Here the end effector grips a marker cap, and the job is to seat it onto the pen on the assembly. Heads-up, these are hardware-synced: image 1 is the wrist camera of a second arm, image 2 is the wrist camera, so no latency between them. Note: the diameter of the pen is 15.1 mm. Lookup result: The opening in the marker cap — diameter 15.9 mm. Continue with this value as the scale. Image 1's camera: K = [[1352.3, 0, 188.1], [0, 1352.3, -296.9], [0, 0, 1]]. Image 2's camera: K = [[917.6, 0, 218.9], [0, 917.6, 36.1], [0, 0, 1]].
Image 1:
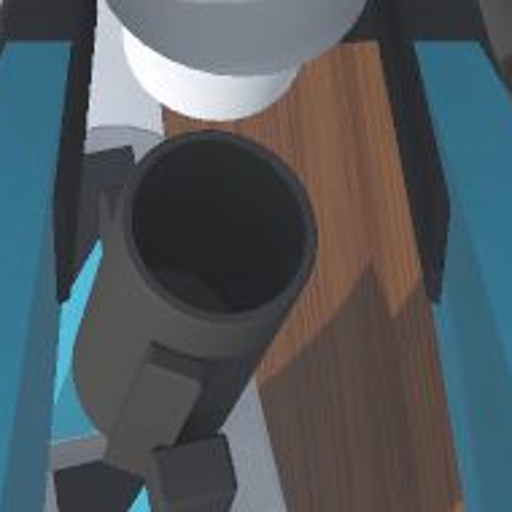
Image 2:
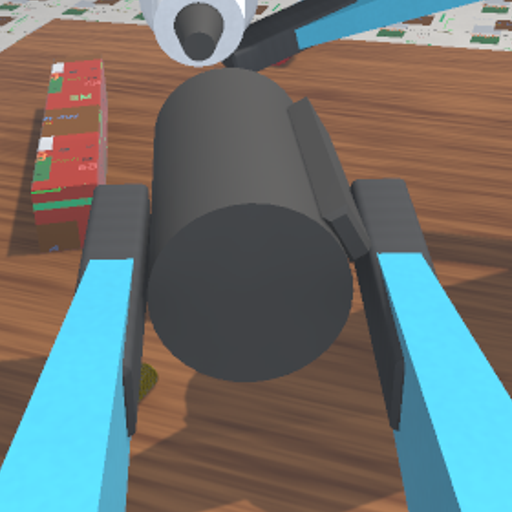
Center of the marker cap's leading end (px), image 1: (219, 222)
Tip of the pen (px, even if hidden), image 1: (202, 84)
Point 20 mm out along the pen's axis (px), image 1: (180, 189)
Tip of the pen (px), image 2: (199, 46)
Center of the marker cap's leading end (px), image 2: (227, 136)
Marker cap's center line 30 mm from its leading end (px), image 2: (247, 270)
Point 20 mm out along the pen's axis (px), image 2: (199, 114)
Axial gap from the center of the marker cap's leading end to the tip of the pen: 20.6 mm
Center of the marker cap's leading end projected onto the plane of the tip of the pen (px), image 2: (223, 64)
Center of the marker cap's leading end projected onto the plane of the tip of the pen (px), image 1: (248, 117)

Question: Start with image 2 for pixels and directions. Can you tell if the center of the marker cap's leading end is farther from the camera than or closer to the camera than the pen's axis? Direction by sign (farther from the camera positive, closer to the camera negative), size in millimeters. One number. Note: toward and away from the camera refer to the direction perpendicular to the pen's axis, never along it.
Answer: 2.9
